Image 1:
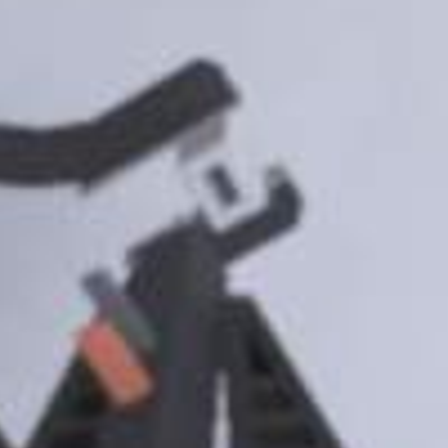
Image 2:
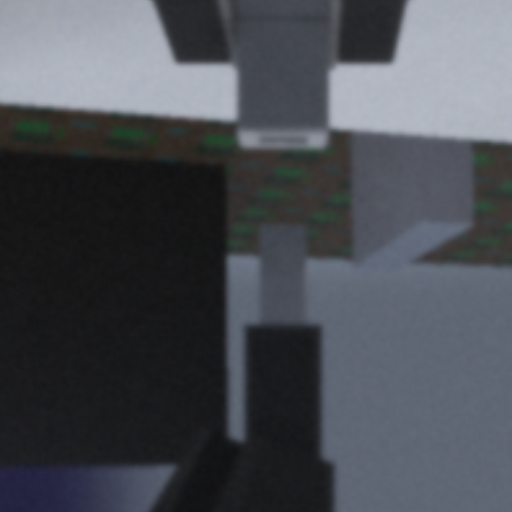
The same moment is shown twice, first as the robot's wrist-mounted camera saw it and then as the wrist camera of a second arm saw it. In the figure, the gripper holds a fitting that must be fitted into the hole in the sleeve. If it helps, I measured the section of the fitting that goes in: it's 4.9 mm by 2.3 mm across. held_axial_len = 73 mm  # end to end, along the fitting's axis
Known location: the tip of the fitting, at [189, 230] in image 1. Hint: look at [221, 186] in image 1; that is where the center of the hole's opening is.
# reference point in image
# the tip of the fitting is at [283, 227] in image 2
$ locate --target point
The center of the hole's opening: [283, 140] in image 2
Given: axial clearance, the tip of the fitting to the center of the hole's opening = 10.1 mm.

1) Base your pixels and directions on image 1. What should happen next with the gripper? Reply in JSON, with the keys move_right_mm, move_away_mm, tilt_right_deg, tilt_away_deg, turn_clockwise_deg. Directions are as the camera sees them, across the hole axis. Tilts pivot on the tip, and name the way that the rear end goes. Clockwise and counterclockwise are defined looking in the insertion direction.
{"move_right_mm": 3.6, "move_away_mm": -2.1, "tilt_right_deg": 2, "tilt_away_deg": -1, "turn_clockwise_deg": 2}
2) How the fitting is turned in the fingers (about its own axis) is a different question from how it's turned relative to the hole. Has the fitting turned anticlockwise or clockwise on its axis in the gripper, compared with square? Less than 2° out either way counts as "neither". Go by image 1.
anticlockwise
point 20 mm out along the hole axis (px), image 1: [221, 242]
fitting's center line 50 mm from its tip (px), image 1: [160, 426]
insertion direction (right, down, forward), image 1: [-0.03, -0.32, 0.95]
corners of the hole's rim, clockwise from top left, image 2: [258, 137], [307, 137], [307, 143], [259, 143]
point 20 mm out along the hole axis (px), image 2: [283, 326]
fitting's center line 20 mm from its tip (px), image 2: [283, 419]
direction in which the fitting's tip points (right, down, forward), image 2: [0.00, -1.00, 0.01]
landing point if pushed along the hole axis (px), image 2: [283, 130]
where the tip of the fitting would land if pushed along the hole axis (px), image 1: [191, 203]
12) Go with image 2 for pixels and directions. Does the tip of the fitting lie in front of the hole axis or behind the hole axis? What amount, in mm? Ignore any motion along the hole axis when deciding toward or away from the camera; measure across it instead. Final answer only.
in front, 4.2 mm
